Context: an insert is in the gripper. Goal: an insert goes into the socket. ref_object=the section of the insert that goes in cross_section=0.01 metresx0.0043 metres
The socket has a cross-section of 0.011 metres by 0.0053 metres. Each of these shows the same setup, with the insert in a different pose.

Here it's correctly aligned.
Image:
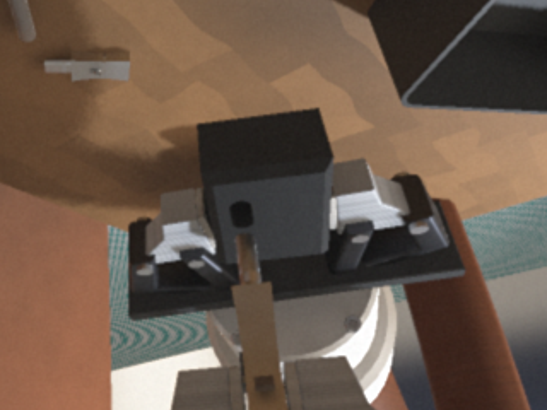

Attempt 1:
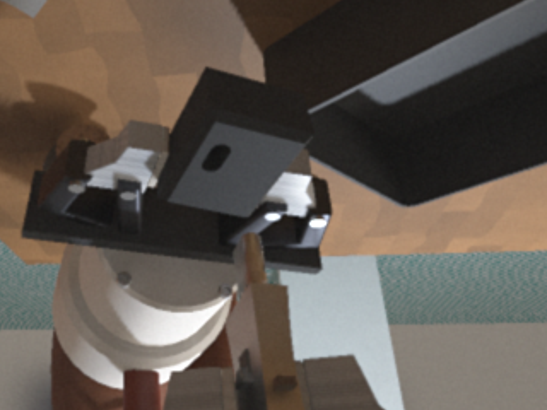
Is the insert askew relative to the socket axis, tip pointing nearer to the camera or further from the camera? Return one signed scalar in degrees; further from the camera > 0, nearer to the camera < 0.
0
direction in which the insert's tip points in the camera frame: [-0.03, -0.71, 0.71]

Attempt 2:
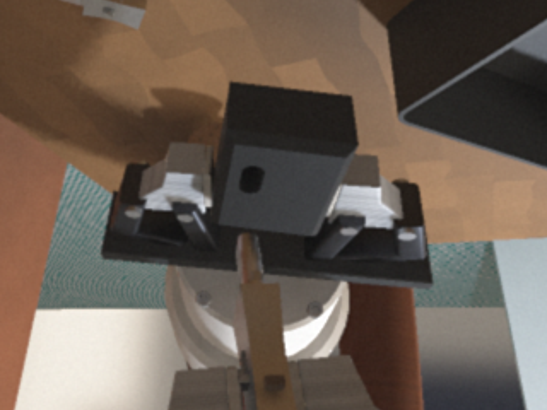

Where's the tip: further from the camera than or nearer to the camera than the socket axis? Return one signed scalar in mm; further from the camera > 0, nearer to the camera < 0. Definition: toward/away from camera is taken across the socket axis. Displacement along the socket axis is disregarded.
4.2

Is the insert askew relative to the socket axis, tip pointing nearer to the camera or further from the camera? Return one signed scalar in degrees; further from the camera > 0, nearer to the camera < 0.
2
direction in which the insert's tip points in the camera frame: [-0.03, -0.70, 0.71]

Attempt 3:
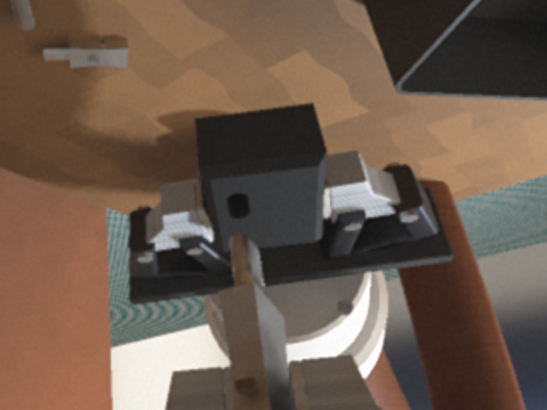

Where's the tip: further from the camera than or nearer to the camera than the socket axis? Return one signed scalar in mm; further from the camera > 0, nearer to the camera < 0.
-3.1

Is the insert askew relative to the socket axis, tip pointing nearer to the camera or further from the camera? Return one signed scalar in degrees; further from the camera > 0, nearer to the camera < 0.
2
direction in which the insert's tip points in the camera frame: [-0.03, -0.70, 0.71]
